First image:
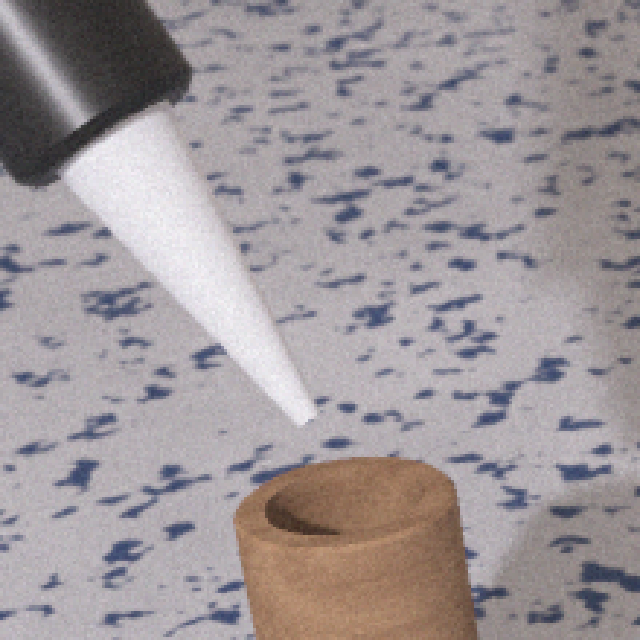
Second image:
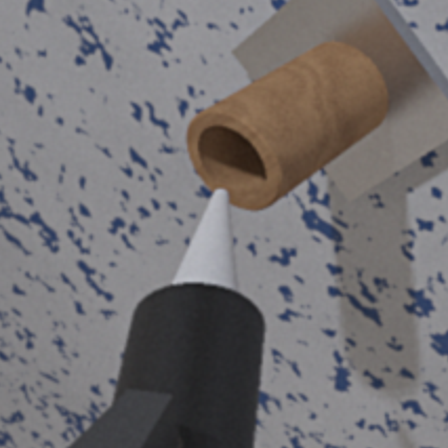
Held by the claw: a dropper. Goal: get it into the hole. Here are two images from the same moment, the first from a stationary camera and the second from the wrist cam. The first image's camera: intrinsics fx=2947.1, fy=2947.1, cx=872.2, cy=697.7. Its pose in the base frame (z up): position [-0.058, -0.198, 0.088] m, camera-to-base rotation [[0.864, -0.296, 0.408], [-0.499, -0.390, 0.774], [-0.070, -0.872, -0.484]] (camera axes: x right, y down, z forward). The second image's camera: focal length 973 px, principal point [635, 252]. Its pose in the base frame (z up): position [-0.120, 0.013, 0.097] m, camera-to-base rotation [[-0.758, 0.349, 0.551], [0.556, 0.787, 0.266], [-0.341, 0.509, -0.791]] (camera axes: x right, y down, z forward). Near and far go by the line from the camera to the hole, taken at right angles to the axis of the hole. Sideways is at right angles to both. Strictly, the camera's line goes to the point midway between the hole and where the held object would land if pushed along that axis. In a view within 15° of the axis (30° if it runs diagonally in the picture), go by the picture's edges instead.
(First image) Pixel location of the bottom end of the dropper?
[309, 420]
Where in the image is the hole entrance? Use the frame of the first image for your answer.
[344, 500]
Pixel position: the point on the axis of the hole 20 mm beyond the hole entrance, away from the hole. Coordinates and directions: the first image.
[302, 259]
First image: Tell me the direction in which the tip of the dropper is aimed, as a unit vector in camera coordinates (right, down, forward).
[0.55, 0.82, 0.18]
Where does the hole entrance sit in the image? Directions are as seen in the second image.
[232, 162]
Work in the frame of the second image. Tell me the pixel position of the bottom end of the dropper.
[221, 194]
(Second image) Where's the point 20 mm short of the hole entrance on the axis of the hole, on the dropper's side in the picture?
[135, 225]
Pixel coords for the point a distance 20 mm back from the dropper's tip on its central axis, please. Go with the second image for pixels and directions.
[206, 288]
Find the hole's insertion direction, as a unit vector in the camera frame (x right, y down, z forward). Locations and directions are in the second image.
[0.34, -0.51, 0.79]
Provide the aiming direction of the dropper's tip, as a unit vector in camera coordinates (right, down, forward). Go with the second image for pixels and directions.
[-0.20, -0.68, 0.71]
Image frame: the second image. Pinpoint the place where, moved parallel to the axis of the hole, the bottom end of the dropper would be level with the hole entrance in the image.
[247, 176]
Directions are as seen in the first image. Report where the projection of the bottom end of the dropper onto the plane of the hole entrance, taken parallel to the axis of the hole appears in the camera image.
[321, 489]
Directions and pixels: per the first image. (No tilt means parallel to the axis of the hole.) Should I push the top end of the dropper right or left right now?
Right
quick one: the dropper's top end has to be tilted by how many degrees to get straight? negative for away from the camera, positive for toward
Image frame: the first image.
+23°
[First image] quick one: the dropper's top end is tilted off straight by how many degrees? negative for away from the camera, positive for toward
-23°
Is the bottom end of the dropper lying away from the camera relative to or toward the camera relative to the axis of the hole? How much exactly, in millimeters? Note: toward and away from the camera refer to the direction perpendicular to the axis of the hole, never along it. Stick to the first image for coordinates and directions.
3 mm away
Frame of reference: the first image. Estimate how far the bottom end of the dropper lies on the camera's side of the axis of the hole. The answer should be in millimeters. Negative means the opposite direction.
-3
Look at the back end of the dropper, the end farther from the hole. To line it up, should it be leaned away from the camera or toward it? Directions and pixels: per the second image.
Away
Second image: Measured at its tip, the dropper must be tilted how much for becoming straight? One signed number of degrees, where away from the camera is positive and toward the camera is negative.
-21°
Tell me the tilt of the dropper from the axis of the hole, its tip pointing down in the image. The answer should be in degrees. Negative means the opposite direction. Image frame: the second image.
-26
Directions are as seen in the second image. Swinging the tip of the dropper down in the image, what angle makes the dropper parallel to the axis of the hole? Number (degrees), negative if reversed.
+26
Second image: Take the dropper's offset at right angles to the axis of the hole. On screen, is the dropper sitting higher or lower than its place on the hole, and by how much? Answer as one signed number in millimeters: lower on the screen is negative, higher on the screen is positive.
-3 mm
